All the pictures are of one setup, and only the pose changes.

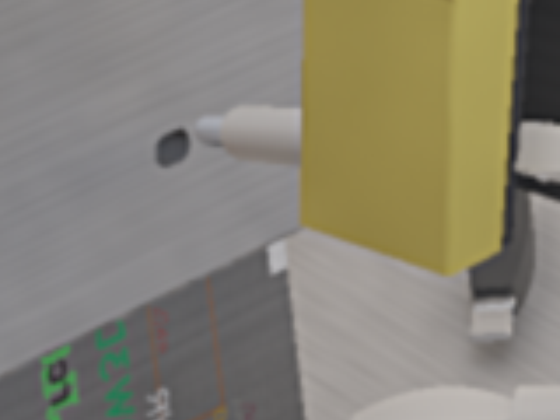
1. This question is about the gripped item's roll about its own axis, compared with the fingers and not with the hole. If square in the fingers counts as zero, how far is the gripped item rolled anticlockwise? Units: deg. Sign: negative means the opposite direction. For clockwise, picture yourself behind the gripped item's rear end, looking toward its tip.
-25

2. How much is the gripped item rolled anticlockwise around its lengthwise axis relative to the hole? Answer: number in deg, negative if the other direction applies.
-25

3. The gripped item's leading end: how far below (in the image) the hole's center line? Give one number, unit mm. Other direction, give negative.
-2.2

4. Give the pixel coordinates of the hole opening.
[172, 148]

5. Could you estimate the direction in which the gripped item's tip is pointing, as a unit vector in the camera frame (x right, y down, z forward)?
[-0.83, -0.02, 0.56]

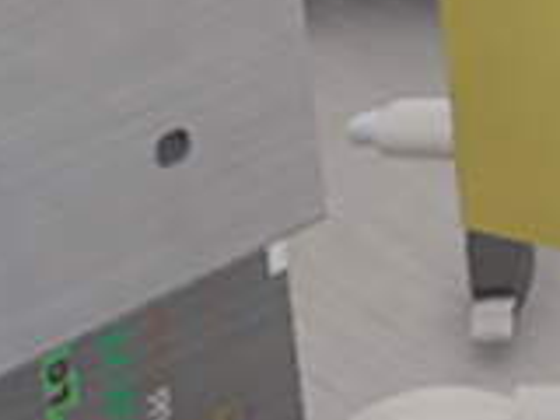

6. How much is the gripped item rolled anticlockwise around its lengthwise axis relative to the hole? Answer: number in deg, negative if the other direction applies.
2

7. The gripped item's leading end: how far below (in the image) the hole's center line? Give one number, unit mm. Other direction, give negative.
-4.2

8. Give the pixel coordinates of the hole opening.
[172, 148]

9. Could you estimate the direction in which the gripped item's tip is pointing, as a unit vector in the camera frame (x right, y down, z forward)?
[-0.82, 0.01, 0.57]

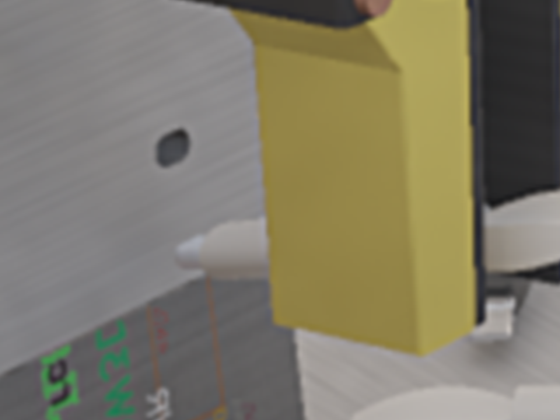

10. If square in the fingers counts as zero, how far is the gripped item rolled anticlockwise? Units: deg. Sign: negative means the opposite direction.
0

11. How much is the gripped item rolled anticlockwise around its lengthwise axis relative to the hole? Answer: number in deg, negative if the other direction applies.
-1

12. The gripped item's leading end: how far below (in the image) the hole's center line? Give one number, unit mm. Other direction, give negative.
11.4

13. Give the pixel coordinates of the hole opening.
[172, 148]

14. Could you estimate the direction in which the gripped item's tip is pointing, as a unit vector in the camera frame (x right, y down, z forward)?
[-0.81, 0.10, 0.57]

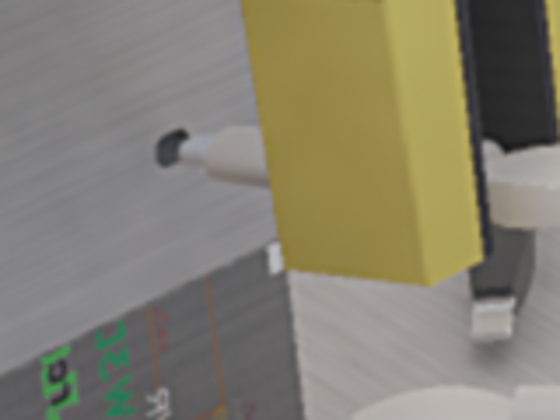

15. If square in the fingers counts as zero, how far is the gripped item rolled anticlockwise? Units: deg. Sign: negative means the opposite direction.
0

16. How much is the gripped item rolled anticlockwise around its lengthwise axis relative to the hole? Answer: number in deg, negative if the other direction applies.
0

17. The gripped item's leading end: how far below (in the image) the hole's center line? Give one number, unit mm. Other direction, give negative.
0.0

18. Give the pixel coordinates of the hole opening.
[172, 148]

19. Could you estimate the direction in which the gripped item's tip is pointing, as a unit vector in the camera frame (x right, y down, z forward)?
[-0.83, -0.04, 0.55]

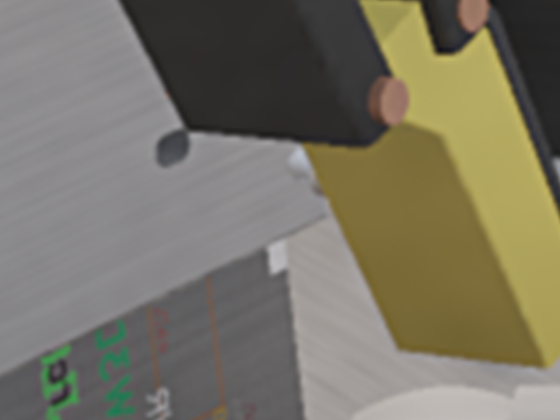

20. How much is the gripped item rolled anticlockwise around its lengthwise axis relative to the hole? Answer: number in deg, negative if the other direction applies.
16

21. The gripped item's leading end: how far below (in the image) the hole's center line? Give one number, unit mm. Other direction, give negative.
-0.2

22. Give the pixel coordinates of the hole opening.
[172, 148]

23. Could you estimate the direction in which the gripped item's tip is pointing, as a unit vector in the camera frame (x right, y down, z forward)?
[-0.76, -0.08, 0.64]
